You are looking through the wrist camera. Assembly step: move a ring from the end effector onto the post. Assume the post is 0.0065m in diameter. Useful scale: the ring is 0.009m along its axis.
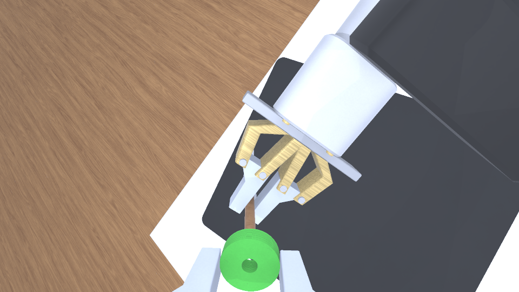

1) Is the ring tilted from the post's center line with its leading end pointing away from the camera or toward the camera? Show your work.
Leading end at (251, 253)
10 mm back along its center line: (249, 268)
If it were straight, that would be at (251, 269)
The difference has a component of 1.5 px toward the camera
At about 1.81 px/mm, that's 1.5 / 1.81 = 0.8 mm
Its back end leans asin(0.8 / 10) = 5° that way, so its leading end points away from the camera
=> Away
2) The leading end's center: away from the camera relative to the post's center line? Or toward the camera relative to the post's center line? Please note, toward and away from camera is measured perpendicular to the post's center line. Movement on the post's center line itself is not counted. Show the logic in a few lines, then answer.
Leading end at (251, 253), post at (250, 231)
Gap along the axis ≈ 22.6 mm
Pushed straight on, it lands at (250, 225)
Its miss has a component of 6.5 px toward the camera
Scale that way ≈ 1.49 px/mm
Offset = 6.5 / 1.49 = 4.4 mm
=> Toward
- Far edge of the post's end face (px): (250, 236)
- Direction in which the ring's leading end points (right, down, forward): [0.05, -0.22, 0.97]
